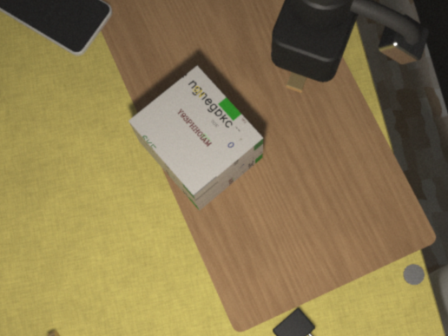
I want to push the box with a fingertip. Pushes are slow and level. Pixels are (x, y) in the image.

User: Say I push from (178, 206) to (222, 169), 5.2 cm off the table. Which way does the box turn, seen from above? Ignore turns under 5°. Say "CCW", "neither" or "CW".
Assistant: CCW
